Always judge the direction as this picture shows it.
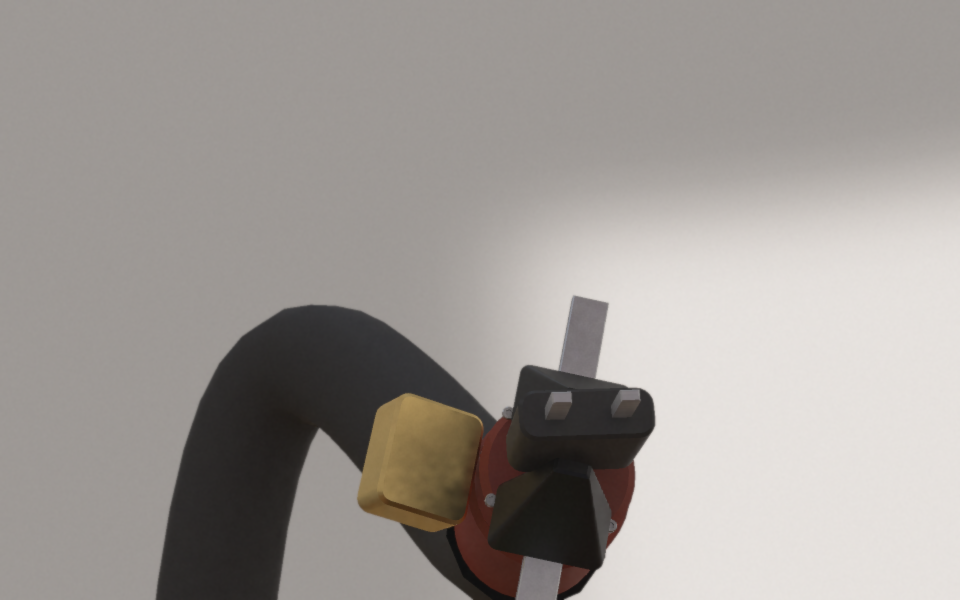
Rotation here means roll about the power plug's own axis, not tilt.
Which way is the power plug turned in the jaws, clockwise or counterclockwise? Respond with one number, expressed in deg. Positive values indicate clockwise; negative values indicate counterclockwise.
-14
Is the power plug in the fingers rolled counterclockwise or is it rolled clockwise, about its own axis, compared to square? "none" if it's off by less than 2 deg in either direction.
counterclockwise
